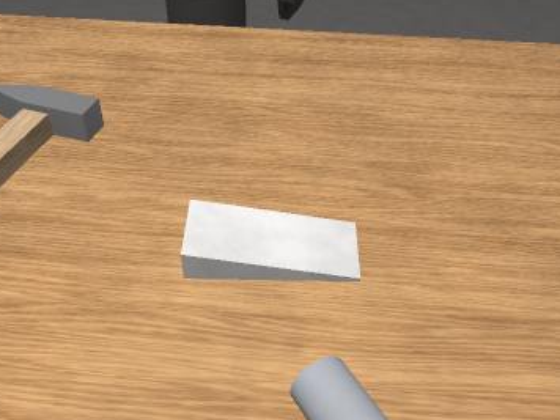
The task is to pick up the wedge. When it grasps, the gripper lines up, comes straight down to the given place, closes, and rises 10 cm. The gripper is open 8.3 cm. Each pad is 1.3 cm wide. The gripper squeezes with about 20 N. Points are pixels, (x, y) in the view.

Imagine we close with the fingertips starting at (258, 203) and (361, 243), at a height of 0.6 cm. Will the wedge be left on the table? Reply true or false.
true
